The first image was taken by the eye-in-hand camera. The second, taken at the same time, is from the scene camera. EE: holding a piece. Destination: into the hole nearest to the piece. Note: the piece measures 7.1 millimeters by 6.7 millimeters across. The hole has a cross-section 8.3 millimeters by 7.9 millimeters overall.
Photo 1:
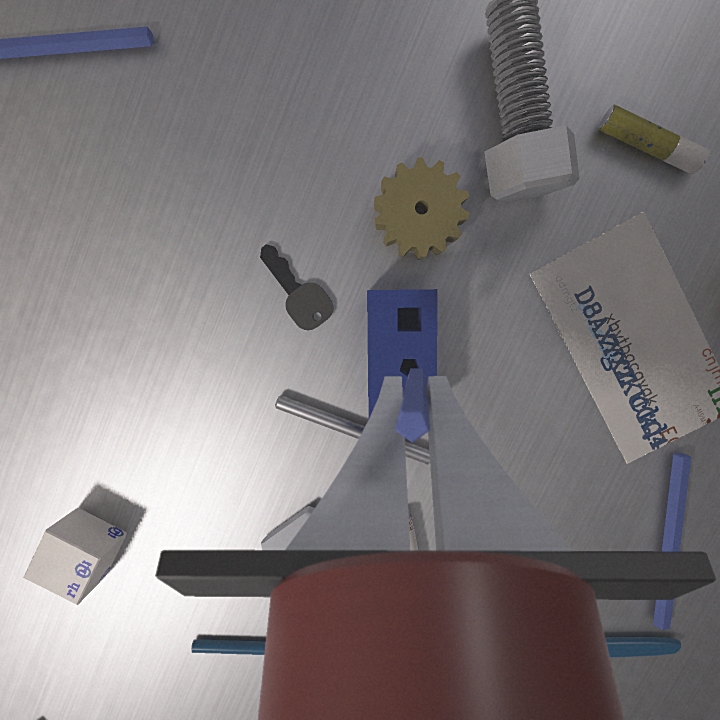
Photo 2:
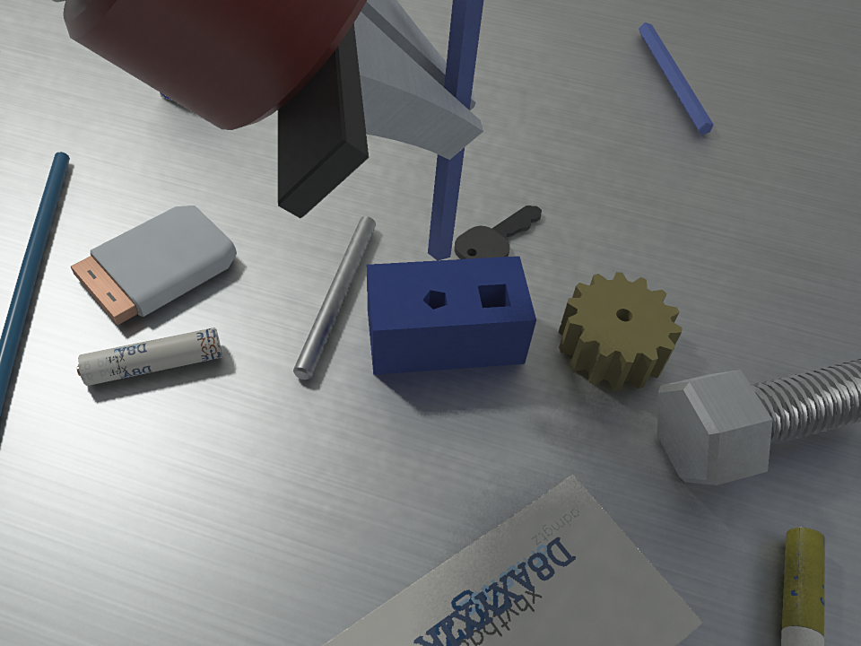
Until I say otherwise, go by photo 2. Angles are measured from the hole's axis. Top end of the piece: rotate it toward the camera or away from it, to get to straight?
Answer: Toward
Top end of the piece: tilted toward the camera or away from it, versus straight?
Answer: Away
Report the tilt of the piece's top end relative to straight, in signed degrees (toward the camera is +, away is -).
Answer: -5.5°
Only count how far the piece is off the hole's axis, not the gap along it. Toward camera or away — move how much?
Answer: 1 mm away from the camera.
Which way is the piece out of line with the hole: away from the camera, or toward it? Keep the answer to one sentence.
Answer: It is out of line toward the camera.
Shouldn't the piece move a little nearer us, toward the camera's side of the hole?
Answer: No
